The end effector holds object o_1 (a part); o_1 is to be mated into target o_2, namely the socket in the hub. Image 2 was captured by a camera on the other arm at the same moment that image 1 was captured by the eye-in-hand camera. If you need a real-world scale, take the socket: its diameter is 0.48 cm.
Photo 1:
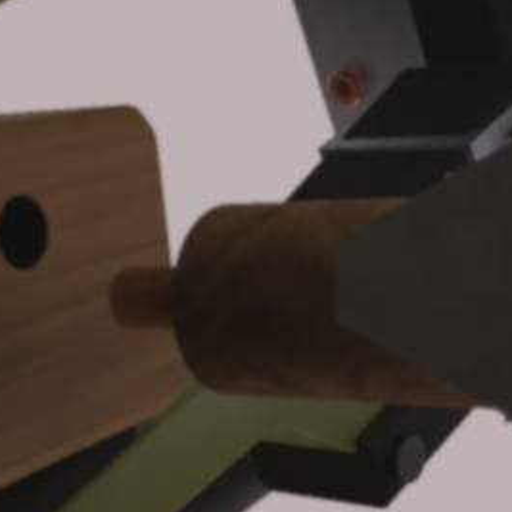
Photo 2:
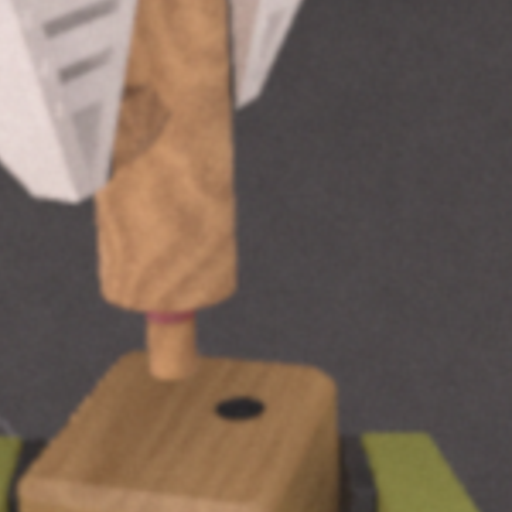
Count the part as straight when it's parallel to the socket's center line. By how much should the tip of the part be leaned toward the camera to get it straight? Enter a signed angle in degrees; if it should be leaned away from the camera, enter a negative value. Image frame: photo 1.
3°
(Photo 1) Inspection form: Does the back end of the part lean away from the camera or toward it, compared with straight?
The back end leans 3° toward the camera.
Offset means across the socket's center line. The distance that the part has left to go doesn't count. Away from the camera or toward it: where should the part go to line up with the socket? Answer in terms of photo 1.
Toward it
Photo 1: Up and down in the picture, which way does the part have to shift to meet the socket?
Up
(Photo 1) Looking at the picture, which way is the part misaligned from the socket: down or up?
Down
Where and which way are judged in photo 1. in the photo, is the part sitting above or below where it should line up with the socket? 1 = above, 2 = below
2
